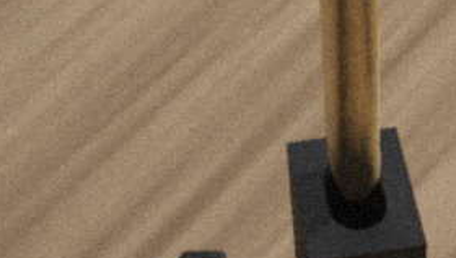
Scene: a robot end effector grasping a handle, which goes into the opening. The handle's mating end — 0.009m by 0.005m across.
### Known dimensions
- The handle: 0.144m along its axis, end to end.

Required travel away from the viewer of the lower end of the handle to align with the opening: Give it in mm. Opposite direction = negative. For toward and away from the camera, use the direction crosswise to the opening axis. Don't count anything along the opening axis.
-1.3

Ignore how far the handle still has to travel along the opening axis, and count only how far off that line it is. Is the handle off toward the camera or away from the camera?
away from the camera

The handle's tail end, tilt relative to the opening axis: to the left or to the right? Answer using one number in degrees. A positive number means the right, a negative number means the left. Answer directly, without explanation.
0

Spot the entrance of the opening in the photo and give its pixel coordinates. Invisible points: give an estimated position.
(354, 191)

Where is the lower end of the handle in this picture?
(353, 181)

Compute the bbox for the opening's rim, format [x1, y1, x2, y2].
[322, 155, 387, 229]

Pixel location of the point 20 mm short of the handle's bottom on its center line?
(349, 51)

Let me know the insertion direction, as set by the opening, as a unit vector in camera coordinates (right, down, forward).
[0.01, 0.67, 0.74]

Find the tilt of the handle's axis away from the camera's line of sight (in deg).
39 degrees

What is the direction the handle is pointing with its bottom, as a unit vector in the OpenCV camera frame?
[0.01, 0.68, 0.73]

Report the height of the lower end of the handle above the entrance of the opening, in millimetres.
0.2 mm

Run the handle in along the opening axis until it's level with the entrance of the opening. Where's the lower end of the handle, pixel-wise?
(353, 182)

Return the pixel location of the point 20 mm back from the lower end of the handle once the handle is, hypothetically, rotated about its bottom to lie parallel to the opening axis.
(349, 52)

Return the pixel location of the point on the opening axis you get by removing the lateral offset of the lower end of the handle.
(354, 190)
